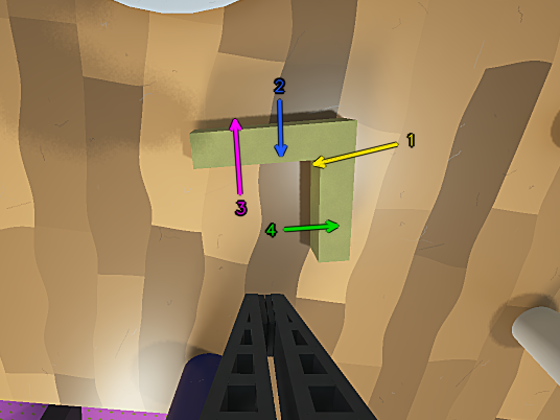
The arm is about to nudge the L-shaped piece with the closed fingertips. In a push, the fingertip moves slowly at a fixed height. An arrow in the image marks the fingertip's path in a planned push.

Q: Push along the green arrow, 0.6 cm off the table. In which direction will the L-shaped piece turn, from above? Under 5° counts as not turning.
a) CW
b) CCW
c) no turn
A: b
